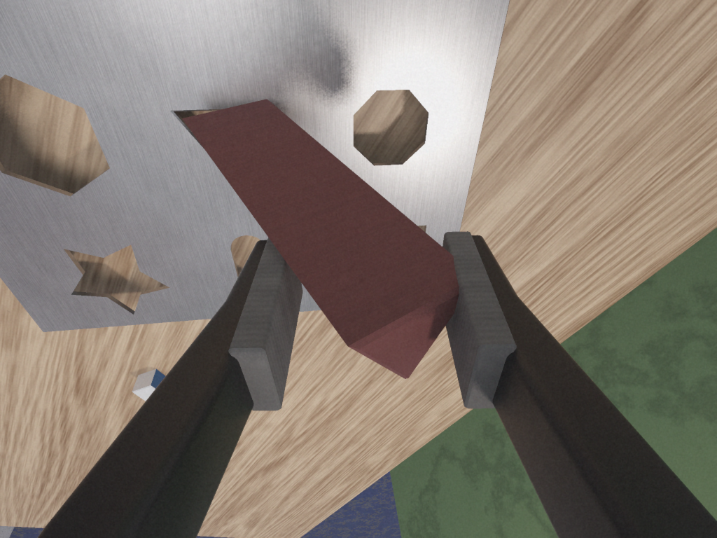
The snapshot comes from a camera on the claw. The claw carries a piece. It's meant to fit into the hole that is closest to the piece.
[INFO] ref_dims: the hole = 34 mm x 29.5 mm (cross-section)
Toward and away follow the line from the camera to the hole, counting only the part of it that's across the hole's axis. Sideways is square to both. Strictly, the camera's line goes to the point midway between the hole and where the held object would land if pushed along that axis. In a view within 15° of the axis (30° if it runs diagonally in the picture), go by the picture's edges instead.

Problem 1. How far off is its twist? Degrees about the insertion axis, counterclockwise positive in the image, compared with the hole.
+2

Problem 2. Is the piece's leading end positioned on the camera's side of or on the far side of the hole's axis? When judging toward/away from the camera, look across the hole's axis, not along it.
Camera's side

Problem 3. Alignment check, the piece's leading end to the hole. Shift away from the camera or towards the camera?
Away

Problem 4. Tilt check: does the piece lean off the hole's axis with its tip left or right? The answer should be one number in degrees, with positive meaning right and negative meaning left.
-25

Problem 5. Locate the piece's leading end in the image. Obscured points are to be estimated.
(231, 131)

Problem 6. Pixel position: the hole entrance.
(223, 135)

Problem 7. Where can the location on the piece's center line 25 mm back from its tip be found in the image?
(255, 158)

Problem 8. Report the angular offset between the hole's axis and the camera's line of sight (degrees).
23

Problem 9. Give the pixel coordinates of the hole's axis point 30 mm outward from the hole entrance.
(210, 167)

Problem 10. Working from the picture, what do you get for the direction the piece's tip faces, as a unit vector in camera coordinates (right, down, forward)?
[-0.54, -0.60, 0.59]

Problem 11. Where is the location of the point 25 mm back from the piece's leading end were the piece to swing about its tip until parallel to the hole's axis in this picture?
(221, 157)

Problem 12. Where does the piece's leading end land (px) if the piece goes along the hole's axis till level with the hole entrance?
(233, 126)
